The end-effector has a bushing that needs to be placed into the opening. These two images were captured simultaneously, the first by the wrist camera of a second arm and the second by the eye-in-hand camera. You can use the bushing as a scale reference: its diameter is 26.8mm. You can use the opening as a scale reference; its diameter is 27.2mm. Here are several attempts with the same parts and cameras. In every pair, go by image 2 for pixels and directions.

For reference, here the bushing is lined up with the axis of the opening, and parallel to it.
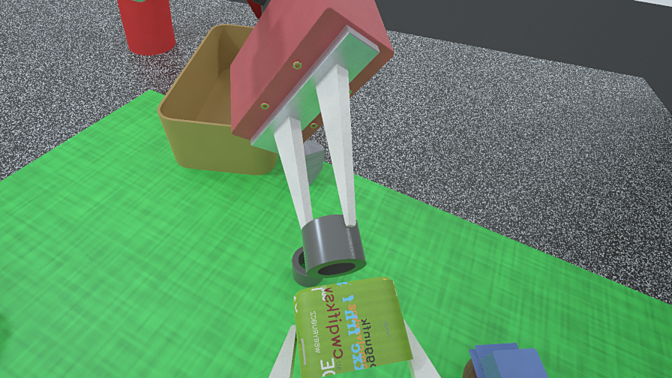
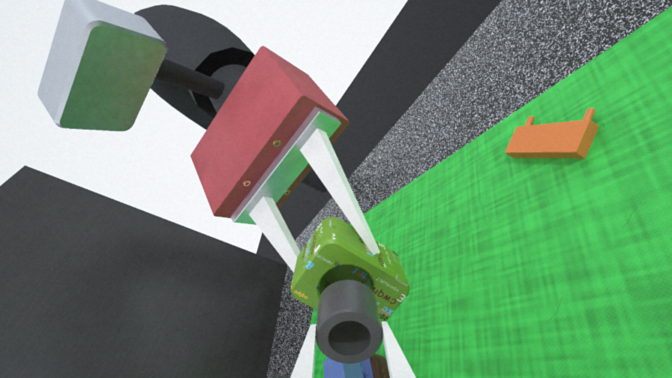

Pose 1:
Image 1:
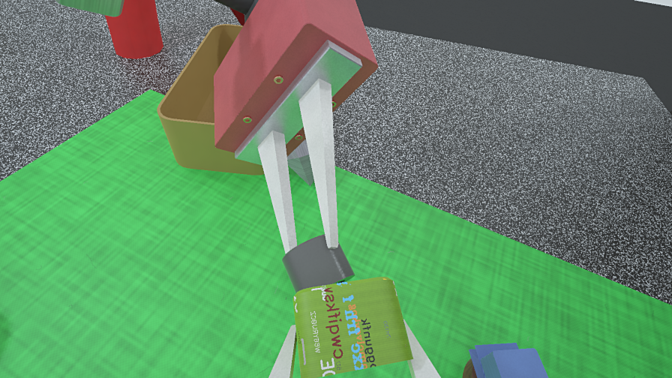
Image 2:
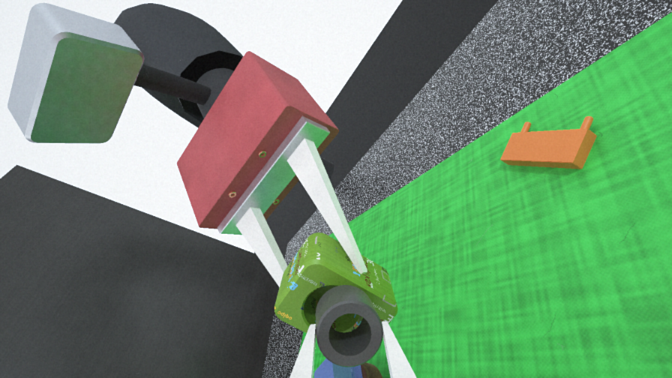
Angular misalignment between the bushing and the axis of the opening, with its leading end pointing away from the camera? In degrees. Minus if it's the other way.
+18
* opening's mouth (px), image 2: (332, 311)
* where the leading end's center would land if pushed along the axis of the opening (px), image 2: (344, 307)

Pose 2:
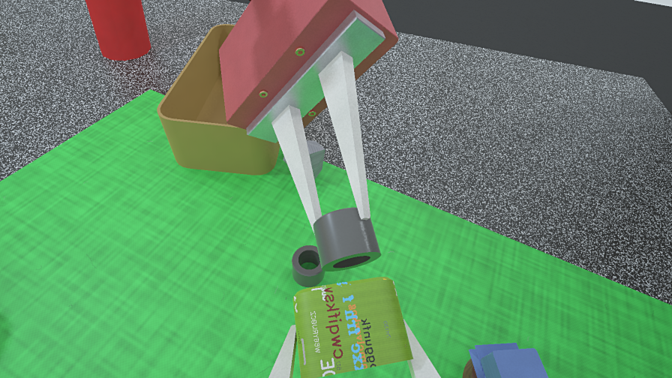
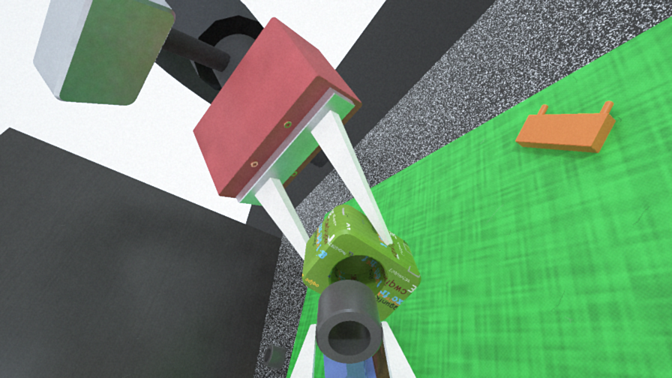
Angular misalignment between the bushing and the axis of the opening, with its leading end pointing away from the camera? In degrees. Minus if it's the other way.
+5
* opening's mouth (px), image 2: (358, 280)
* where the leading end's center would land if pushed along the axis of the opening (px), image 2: (346, 286)

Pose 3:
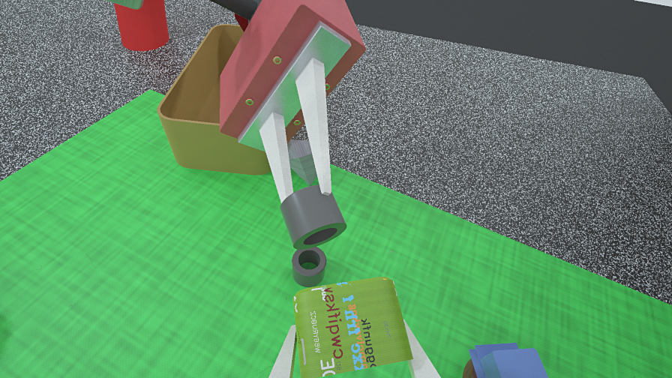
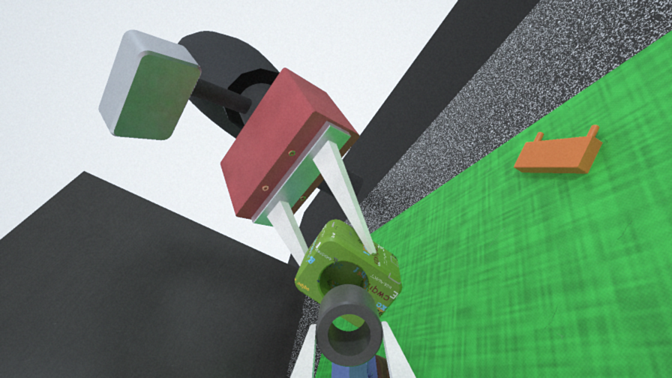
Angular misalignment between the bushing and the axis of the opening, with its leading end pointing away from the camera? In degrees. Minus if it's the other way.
+13
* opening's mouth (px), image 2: (343, 285)
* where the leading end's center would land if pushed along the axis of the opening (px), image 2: (351, 280)

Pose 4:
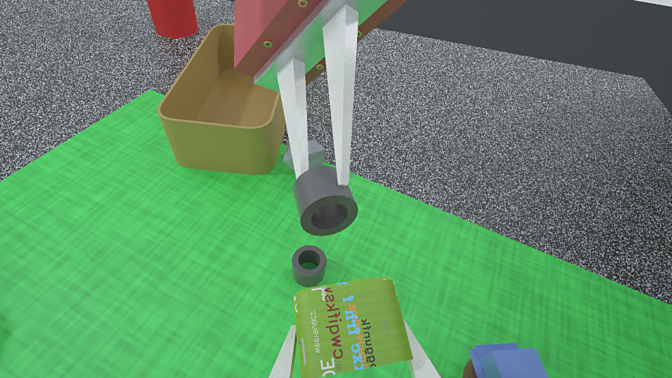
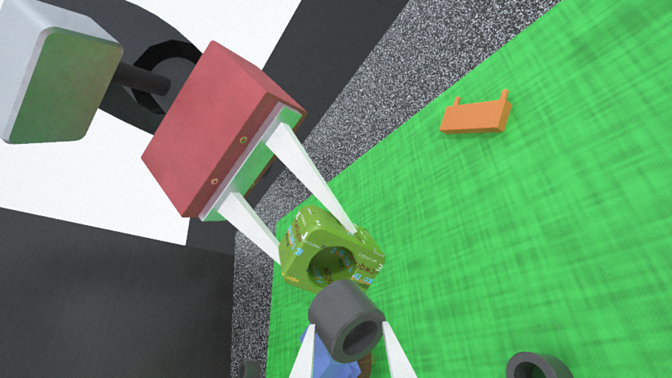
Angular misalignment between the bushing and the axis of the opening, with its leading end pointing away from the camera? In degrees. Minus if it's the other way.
-9
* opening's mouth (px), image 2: (333, 268)
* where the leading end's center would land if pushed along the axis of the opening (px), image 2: (320, 263)

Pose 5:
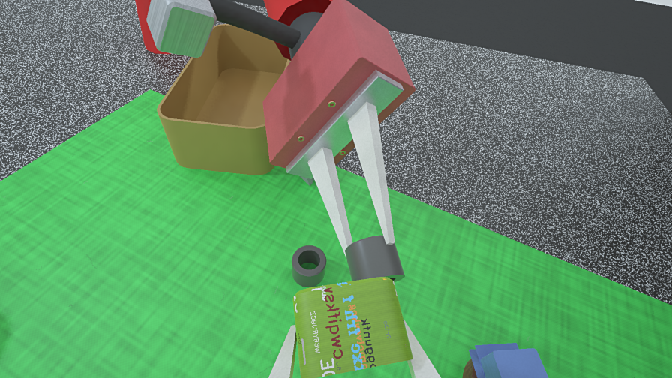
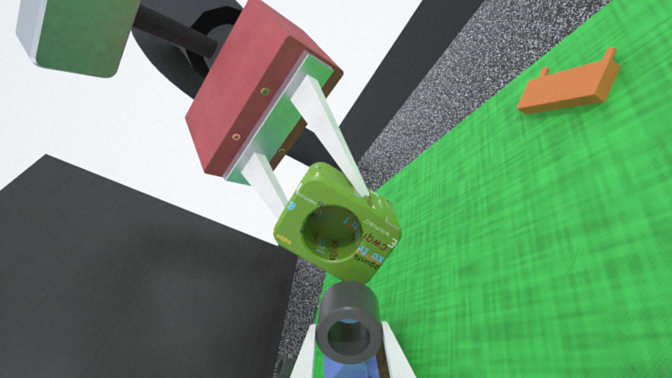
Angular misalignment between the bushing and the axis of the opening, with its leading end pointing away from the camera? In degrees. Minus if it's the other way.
+3
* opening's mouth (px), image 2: (332, 234)
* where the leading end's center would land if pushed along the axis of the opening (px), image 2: (349, 296)
